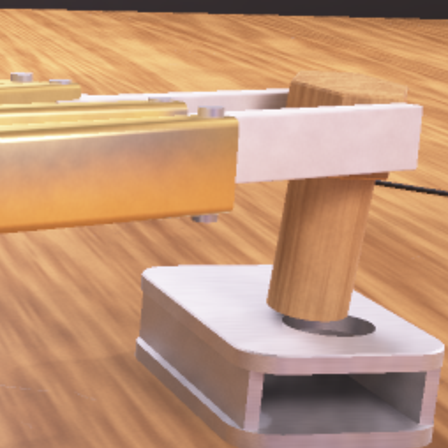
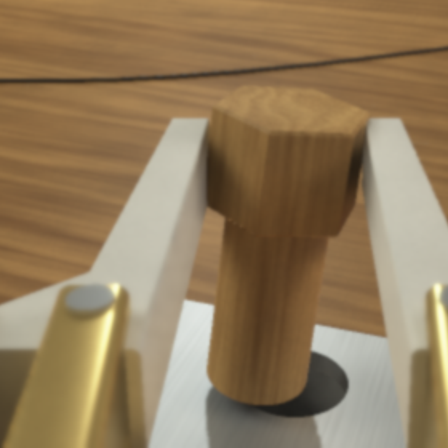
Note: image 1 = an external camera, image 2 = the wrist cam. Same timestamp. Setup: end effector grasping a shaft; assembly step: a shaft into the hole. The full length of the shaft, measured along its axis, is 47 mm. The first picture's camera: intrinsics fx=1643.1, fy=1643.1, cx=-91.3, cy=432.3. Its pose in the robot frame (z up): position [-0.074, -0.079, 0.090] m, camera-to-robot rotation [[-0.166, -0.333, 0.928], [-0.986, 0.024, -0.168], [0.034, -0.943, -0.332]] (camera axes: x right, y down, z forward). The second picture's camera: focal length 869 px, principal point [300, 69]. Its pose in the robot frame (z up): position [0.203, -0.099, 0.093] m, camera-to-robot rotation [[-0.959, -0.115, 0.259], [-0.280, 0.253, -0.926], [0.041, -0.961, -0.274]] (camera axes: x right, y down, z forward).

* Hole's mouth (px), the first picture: [328, 323]
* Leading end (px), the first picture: [306, 307]
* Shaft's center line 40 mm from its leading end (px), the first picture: [343, 119]
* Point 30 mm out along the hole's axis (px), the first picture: [346, 180]
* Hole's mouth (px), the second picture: [292, 380]
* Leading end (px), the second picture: [256, 372]
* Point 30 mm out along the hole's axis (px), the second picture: [300, 220]
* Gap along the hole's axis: 0.20 cm
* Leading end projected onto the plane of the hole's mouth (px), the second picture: [256, 383]
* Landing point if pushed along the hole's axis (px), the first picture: [305, 316]

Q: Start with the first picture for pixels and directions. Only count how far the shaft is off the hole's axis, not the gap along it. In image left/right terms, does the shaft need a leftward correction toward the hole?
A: No

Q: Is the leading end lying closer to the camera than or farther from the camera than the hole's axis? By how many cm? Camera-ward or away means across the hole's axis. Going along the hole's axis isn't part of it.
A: Farther, 0.41 cm

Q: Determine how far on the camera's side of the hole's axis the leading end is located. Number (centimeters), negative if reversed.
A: -0.41

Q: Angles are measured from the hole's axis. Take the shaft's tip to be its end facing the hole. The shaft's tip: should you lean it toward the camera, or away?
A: toward

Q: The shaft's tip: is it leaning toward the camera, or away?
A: away

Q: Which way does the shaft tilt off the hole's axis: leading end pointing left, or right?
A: Left

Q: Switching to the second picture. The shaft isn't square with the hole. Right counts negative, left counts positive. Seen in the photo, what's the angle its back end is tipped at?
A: -5°

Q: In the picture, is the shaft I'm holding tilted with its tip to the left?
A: Yes
